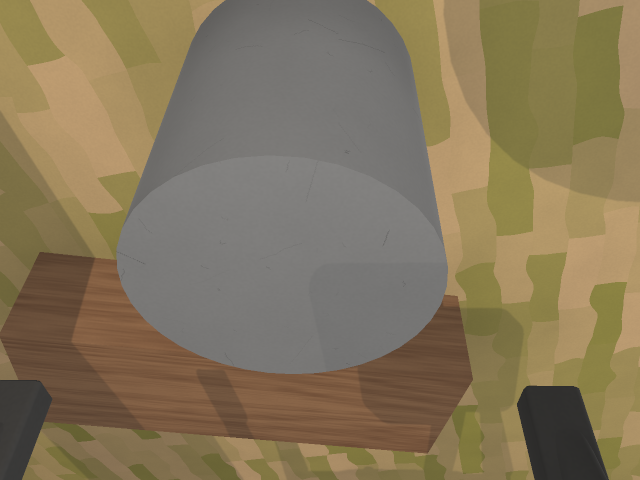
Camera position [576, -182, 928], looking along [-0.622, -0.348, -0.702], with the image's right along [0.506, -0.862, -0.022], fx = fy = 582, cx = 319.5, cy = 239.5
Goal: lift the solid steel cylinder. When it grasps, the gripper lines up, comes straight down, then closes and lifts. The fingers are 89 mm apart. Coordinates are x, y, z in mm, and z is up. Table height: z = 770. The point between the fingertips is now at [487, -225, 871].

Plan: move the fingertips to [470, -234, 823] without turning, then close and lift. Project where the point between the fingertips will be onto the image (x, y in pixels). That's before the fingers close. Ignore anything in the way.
[296, 270]

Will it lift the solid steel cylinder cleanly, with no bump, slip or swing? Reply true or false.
false

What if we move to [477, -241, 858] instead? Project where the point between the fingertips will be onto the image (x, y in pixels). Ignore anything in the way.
[330, 377]

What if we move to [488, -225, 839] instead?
[293, 262]
